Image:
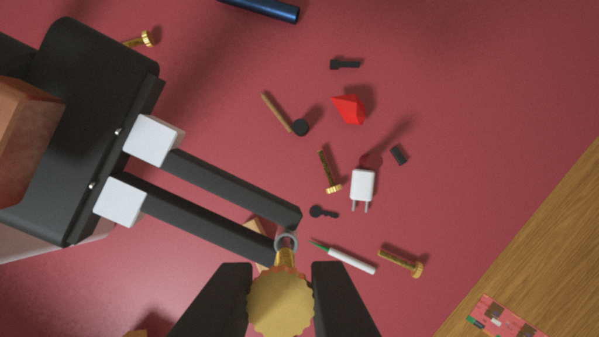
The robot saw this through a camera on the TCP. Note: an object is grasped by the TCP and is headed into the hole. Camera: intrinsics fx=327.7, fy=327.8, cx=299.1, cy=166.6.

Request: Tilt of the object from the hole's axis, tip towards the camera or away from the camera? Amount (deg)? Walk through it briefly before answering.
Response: If it were straight, the object would be seen about 19° from end-on
It's seen about 15° from end-on
Its back end leans 19 - 15 = 4° towards the camera, so its tip points away from the camera
Answer: away, 4°

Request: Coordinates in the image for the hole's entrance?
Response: [286, 244]

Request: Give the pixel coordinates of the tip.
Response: [285, 256]

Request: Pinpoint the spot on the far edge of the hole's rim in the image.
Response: [285, 253]

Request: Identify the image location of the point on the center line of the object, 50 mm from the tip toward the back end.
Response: [281, 290]

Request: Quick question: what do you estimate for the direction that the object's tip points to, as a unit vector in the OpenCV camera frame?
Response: [-0.02, 0.01, 1.00]

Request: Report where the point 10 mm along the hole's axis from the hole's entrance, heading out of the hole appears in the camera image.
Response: [285, 250]

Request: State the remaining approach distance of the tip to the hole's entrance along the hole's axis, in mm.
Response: 21.1 mm

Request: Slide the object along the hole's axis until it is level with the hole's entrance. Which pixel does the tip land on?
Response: [286, 244]

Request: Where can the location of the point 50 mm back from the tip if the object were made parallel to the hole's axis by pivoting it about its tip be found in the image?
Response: [281, 299]

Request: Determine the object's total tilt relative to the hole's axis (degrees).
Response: 4°
